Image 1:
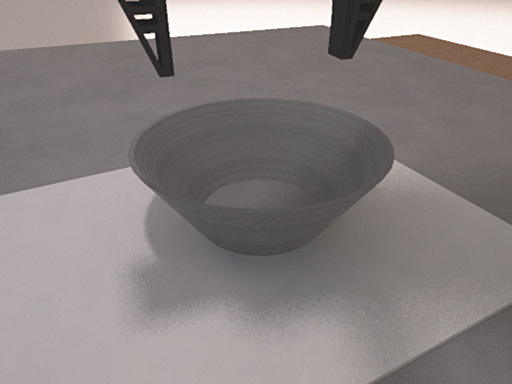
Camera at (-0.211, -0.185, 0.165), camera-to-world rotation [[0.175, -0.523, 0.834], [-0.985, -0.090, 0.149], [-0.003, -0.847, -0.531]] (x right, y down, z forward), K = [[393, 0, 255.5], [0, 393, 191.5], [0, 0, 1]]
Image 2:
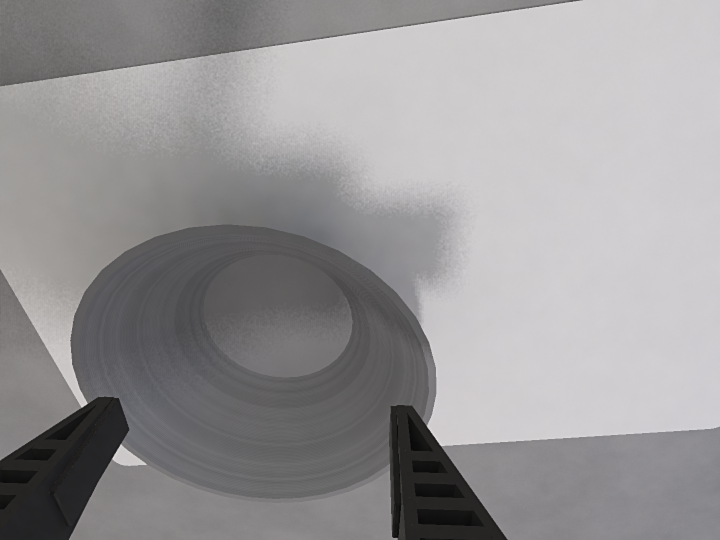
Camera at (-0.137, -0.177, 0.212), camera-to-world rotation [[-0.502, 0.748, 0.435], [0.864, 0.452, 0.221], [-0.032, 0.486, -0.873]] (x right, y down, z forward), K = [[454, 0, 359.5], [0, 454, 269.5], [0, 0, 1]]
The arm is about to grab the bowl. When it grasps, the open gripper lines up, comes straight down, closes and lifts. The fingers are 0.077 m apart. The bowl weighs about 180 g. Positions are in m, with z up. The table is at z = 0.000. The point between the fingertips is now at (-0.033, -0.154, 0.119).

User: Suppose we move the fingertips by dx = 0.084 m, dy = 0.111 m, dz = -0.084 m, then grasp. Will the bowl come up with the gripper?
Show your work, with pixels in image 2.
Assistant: Open fingertips: (338, 464) and (470, 468)
Their height above the table: 0.035 m
Way in: a finger hits the bowl at (334, 494).
Answer: No.

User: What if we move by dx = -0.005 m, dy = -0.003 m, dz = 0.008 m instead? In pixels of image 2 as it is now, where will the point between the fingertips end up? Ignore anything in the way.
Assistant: (247, 424)

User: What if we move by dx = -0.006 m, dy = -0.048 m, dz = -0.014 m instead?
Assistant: (122, 304)
